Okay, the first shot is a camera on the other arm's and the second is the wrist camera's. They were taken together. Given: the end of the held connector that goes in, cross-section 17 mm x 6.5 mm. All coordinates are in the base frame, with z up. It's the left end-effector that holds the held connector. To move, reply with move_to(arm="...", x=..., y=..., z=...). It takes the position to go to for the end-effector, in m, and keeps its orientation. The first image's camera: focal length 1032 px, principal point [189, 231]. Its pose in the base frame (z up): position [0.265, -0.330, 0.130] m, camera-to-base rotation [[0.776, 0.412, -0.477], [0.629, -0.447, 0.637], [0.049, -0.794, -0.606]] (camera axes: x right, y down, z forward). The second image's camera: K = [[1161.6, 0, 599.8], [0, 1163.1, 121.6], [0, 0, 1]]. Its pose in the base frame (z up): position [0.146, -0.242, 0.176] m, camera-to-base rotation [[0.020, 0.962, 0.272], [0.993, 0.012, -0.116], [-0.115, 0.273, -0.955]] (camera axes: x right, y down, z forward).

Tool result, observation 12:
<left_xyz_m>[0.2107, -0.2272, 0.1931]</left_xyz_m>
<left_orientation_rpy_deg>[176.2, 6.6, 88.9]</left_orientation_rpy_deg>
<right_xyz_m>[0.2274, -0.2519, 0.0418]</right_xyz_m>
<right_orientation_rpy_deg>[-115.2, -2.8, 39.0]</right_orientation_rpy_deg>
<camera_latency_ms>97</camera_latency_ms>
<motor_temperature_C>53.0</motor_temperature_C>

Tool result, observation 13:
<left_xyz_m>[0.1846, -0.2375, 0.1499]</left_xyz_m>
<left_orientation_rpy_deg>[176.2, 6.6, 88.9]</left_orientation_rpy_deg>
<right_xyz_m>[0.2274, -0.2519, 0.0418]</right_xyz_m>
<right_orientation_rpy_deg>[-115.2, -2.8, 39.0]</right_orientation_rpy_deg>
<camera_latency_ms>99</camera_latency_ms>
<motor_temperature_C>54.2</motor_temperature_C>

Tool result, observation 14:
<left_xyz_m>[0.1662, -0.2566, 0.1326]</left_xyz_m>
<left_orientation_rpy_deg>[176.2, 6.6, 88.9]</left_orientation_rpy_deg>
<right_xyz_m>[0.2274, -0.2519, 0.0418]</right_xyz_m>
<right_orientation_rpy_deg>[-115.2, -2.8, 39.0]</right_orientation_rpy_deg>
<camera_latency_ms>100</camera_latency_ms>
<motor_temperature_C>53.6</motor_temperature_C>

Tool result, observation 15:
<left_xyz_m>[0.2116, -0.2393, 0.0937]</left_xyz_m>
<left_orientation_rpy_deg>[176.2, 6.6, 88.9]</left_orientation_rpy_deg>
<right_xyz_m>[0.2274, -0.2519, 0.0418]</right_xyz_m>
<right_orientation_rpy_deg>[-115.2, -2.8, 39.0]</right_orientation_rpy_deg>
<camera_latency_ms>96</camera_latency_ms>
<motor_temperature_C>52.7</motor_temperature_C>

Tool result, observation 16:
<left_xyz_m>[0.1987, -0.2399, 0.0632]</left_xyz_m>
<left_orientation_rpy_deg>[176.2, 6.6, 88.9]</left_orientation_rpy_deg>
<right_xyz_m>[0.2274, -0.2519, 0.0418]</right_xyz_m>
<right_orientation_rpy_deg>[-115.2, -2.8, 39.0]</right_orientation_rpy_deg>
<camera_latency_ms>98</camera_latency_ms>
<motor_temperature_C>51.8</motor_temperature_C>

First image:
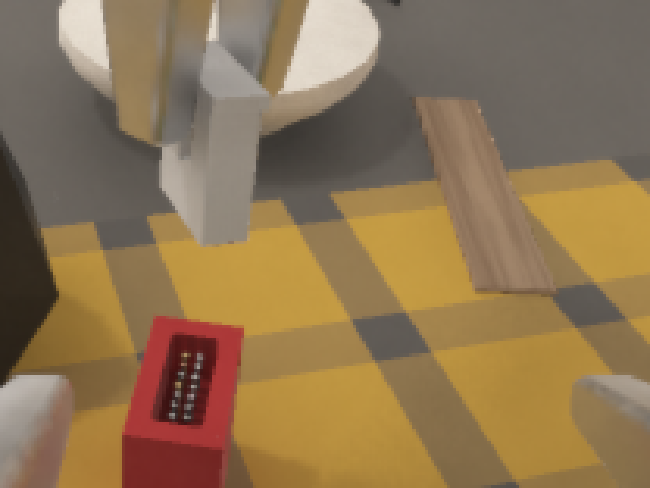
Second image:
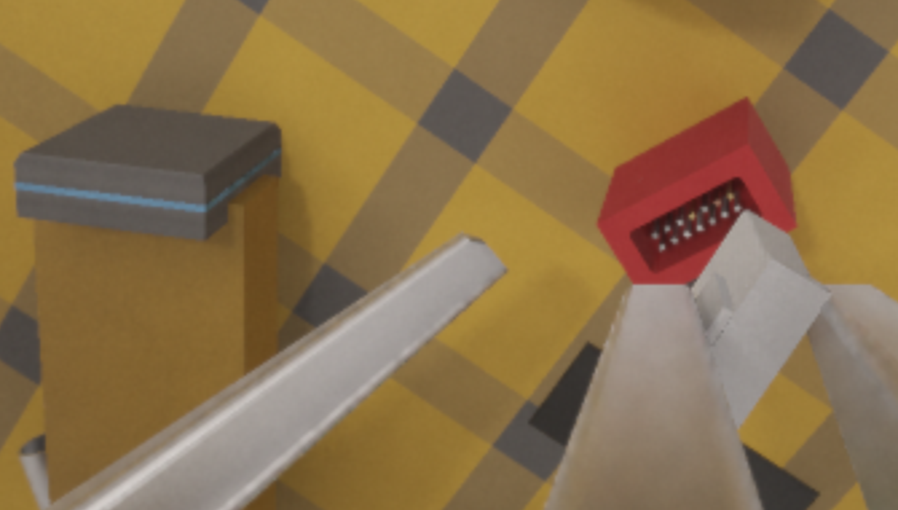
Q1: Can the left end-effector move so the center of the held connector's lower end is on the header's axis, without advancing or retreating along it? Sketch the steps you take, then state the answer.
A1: Now at [0.1987, -0.2399, 0.0632]
Move by [0.0027, -0.0046, 0.0000]
x: 0.1987 + 0.0027 = 0.2014
y: -0.2399 - 0.0046 = -0.2445
z: 0.0632 + 0.0000 = 0.0632
Final answer: move_to(arm="left", x=0.2014, y=-0.2445, z=0.0632)
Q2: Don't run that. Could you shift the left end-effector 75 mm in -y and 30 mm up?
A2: move_to(arm="left", x=0.1987, y=-0.3149, z=0.0932)
